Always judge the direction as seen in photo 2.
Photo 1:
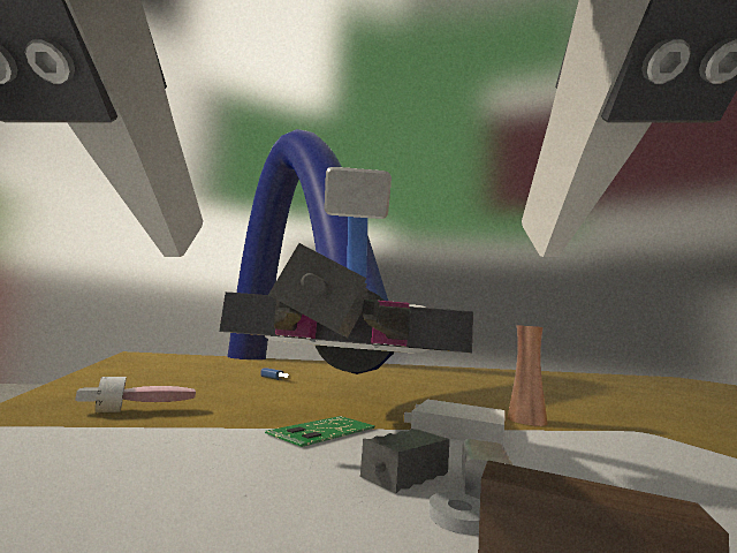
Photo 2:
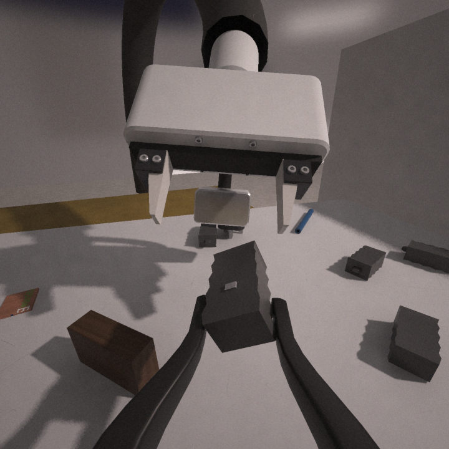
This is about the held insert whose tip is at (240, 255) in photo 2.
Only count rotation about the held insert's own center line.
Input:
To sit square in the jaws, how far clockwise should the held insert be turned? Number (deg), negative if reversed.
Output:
23.6
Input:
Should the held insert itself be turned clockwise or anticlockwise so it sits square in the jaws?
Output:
Clockwise
